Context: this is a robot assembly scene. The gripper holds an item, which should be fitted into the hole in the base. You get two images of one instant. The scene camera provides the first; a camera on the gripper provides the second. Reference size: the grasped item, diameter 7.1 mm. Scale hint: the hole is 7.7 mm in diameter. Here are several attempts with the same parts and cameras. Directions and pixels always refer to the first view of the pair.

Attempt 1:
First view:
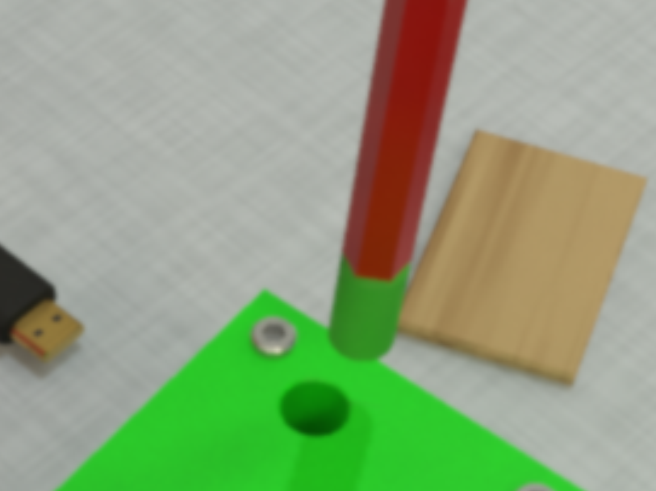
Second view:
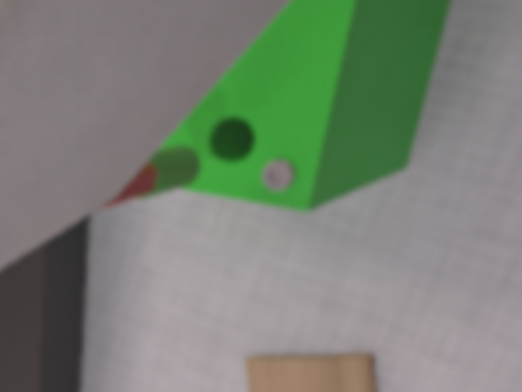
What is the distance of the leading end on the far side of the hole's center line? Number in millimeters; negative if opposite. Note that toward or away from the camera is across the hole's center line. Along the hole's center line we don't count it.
+1.3
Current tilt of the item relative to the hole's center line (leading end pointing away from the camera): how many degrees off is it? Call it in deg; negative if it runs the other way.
+2
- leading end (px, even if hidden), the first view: (360, 340)

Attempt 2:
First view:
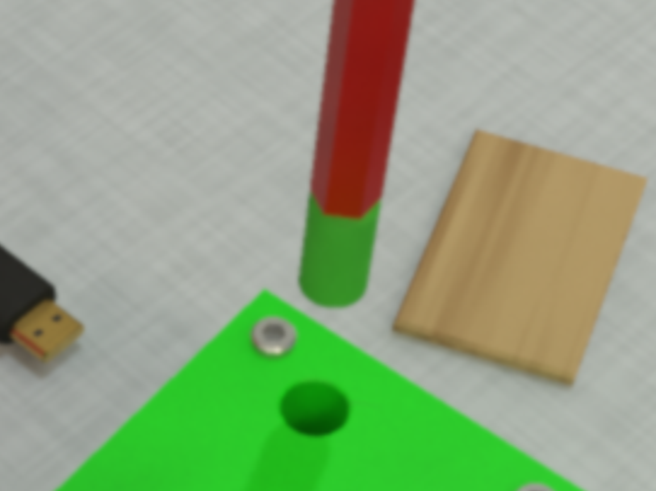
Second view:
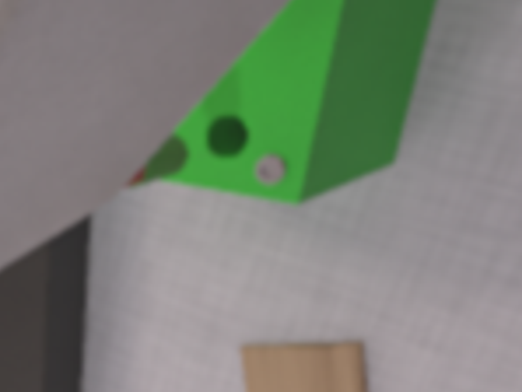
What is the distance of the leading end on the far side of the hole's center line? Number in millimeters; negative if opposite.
0.0
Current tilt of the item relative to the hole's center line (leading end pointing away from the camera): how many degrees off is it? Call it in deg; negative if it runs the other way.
0
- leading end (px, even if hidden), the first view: (331, 287)

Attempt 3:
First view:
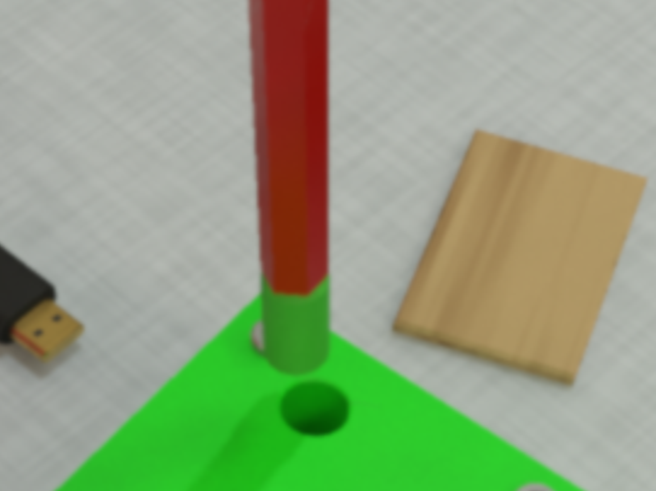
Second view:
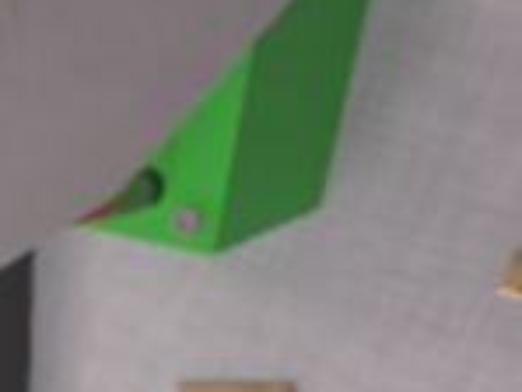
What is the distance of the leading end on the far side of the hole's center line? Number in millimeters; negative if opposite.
+0.5
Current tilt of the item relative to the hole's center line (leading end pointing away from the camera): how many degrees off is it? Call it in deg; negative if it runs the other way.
+2
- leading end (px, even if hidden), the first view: (296, 354)

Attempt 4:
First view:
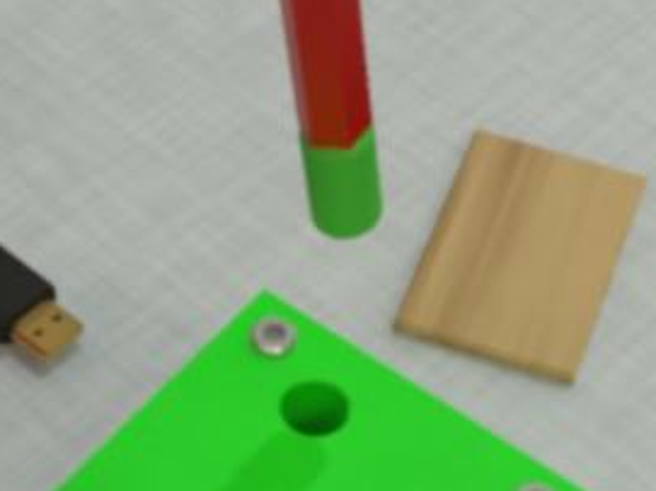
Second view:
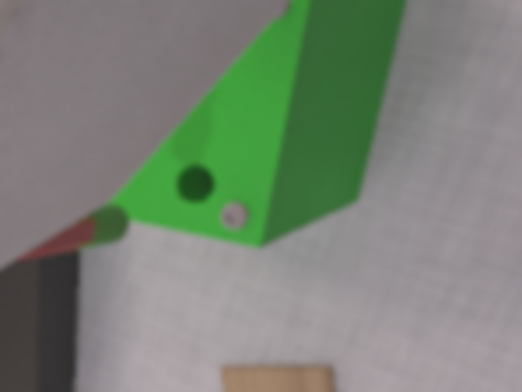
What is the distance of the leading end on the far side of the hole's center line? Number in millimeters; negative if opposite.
+1.4
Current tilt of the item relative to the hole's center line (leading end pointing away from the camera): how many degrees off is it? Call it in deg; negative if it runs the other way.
+5
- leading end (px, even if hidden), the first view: (347, 216)
